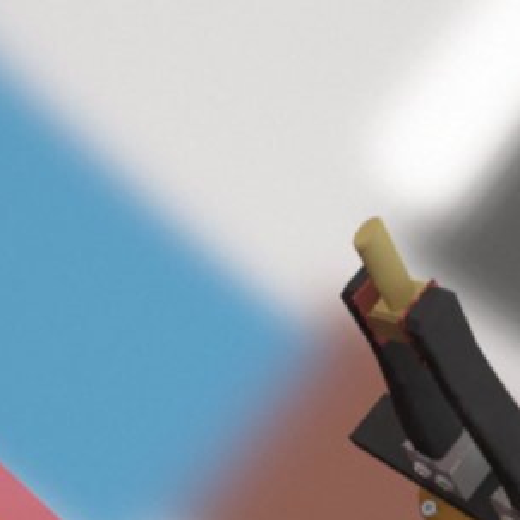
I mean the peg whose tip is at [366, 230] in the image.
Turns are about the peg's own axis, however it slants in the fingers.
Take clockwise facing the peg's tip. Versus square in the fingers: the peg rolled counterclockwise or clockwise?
Counterclockwise
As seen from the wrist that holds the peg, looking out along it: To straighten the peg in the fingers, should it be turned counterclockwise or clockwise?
Counterclockwise
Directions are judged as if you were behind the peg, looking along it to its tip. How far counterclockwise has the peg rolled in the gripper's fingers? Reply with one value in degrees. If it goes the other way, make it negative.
-9
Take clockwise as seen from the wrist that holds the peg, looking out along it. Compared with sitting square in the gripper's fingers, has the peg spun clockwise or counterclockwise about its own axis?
Clockwise
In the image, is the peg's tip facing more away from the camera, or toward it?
Toward
